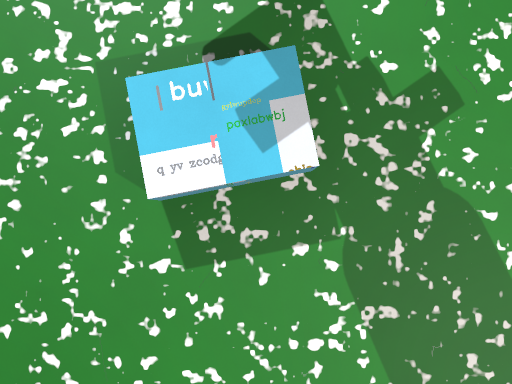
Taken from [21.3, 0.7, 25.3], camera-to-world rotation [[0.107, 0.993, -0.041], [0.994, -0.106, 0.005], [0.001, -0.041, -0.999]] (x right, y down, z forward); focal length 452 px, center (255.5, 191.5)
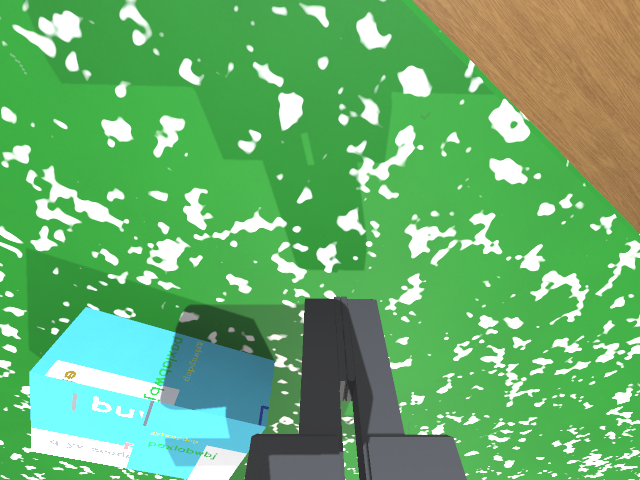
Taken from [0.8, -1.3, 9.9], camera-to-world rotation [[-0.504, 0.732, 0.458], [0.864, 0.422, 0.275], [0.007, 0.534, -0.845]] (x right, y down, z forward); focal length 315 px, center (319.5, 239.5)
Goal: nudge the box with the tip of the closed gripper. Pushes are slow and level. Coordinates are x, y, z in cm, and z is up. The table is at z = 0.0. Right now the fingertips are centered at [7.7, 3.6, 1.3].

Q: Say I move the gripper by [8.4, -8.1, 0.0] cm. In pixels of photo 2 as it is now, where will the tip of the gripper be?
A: [74, 363]

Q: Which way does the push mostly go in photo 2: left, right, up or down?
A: left

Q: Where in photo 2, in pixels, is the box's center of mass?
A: [160, 403]

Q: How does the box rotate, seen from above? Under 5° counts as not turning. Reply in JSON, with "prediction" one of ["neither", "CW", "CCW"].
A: {"prediction": "CCW"}

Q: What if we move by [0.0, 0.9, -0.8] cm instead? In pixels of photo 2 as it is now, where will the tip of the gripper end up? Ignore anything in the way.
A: [357, 301]
